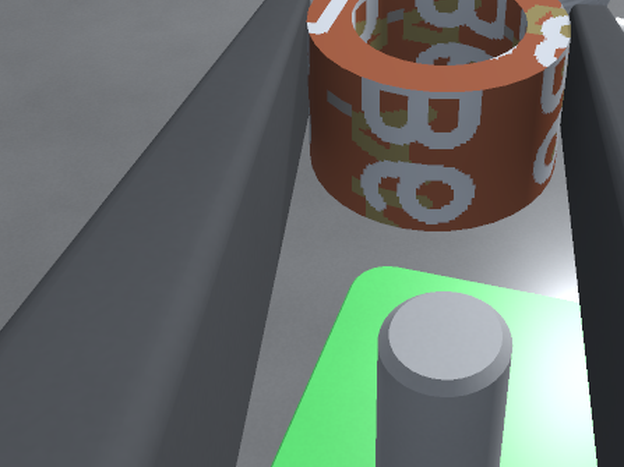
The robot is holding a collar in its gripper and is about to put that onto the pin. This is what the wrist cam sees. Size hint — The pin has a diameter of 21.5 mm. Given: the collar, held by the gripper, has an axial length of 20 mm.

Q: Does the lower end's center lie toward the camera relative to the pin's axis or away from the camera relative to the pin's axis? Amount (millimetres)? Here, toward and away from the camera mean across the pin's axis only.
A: 5.3 mm toward
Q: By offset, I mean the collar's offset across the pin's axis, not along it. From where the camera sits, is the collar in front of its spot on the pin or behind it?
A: in front
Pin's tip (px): (445, 333)
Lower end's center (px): (433, 149)
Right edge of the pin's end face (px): (502, 335)
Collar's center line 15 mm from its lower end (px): (438, 54)
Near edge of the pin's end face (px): (443, 379)
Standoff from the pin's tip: 40.3 mm
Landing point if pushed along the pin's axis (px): (423, 359)
